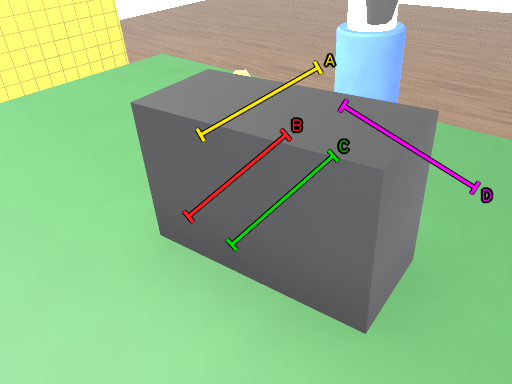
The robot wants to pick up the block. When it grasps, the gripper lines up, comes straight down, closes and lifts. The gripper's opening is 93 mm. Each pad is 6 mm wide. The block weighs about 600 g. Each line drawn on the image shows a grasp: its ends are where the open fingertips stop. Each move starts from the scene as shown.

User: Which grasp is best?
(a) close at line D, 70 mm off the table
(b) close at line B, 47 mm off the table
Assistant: (b)
